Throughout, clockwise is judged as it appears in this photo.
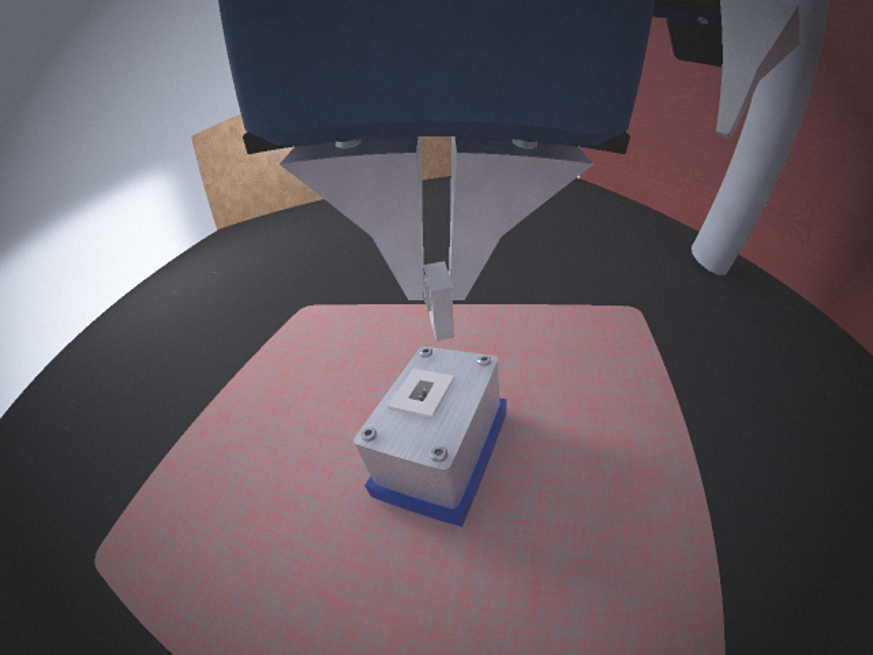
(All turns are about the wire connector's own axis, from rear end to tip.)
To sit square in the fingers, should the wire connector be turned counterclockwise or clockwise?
clockwise
